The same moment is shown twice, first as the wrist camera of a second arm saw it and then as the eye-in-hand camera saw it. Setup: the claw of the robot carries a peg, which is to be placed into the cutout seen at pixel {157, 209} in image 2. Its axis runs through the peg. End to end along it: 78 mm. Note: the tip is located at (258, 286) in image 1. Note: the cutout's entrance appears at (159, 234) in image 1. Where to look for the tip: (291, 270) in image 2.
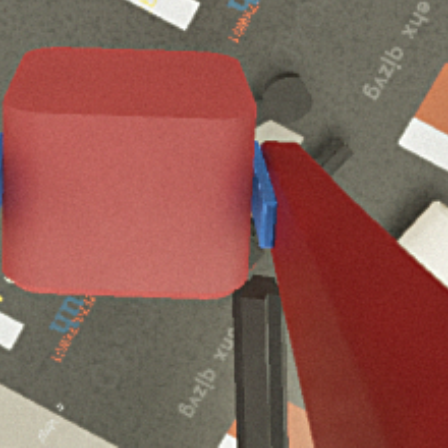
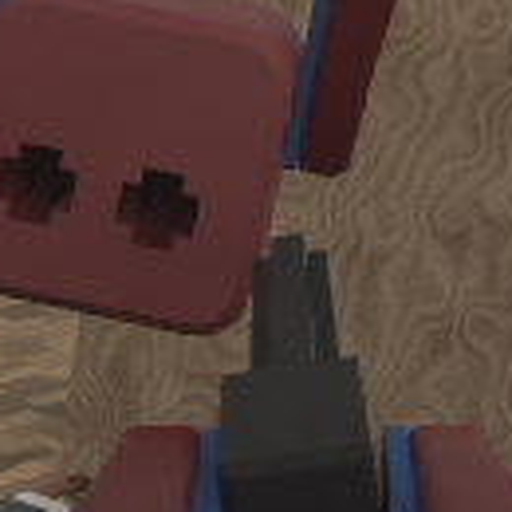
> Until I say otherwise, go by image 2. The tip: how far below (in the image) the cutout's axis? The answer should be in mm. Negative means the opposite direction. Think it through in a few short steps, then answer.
Tip at (291, 270), cutout at (157, 209)
Gap along the axis ≈ 9.6 mm
Pushed straight in, it lands at (296, 252)
Its miss has a component of 40.7 px toward the bottom of the picture
Scale that way ≈ 8.16 px/mm
Offset = 40.7 / 8.16 = 5.0 mm
Answer: 5.0
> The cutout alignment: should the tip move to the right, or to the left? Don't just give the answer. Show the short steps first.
Tip at (291, 270), cutout at (157, 209)
Gap along the axis ≈ 9.6 mm
Pushed straight in, it lands at (296, 252)
Its miss has a component of 139.1 px to the right
Scale that way ≈ 8.31 px/mm
Offset = 139.1 / 8.31 = 16.7 mm
Answer: left
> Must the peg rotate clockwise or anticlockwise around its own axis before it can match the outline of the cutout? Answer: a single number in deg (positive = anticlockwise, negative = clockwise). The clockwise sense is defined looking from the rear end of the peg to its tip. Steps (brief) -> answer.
Across its tip, its midline runs from (255, 276) to (327, 265)
Matched to the cutout, that would run from (255, 263) to (327, 277)
So it's rolled about 20° anticlockwise
Answer: -20
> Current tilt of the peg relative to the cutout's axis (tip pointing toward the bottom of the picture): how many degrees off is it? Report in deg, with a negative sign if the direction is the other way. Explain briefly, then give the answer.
Tip at (291, 270)
50 mm back along its center line: (298, 410)
If it were straight, that would be at (257, 402)
The difference has a component of 7.7 px toward the bottom of the picture
At about 10.82 px/mm, that's 7.7 / 10.82 = 0.7 mm
Its rear end leans asin(0.7 / 50) = 1° that way, so its tip points toward the top of the picture
Answer: -1
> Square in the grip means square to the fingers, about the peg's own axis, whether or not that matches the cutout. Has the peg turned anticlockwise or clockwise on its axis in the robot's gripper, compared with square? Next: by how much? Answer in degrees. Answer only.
anticlockwise, 8°
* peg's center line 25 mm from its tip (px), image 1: (262, 420)
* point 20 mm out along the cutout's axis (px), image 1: (155, 344)
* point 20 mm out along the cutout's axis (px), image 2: (133, 246)
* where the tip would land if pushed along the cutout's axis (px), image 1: (261, 233)
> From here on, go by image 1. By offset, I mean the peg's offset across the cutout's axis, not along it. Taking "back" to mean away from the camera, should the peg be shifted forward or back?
forward
